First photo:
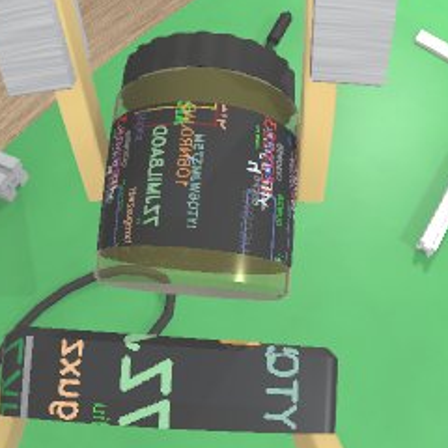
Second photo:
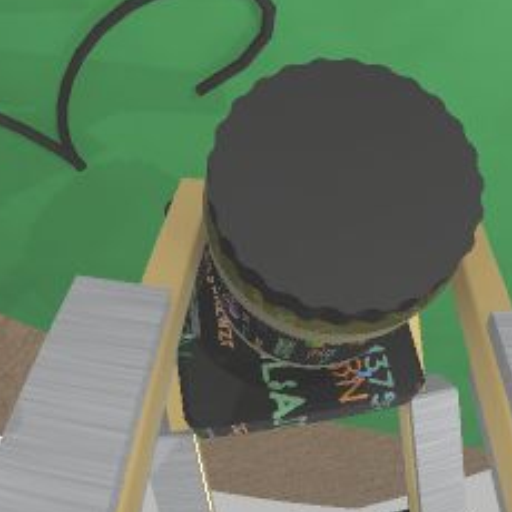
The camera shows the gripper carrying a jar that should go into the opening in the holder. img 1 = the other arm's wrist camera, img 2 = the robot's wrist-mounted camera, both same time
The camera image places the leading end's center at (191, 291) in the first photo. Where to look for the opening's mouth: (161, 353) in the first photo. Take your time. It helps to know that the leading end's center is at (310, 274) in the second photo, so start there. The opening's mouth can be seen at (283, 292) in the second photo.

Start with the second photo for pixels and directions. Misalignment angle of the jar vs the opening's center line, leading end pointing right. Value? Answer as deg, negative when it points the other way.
-3.3
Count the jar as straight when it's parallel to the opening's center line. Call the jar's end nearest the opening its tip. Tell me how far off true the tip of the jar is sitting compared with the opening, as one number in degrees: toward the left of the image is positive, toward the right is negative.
3.3°
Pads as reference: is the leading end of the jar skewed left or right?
left
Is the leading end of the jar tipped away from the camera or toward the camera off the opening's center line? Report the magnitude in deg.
away, 9.4°
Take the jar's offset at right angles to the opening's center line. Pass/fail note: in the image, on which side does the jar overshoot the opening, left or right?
Right
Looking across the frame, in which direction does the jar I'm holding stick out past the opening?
To the right.
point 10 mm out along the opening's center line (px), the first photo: (164, 320)
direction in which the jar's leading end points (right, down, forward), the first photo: [-0.09, 1.00, 0.04]
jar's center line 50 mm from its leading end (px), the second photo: (333, 215)
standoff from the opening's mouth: 19.2 mm
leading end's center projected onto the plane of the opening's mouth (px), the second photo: (306, 298)
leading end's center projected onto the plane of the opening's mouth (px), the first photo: (187, 353)
